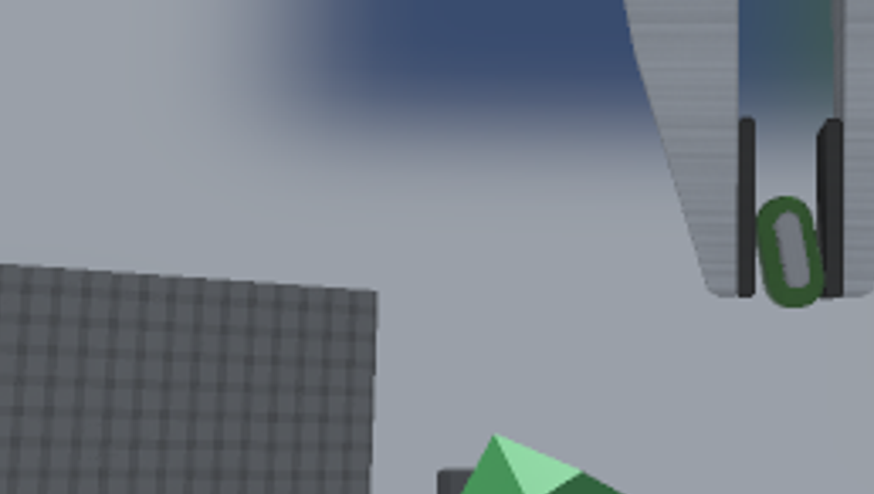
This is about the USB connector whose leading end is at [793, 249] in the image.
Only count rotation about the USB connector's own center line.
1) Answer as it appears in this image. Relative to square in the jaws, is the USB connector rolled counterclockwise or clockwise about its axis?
counterclockwise
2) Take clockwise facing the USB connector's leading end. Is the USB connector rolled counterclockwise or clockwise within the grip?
counterclockwise
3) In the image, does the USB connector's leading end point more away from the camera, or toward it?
toward
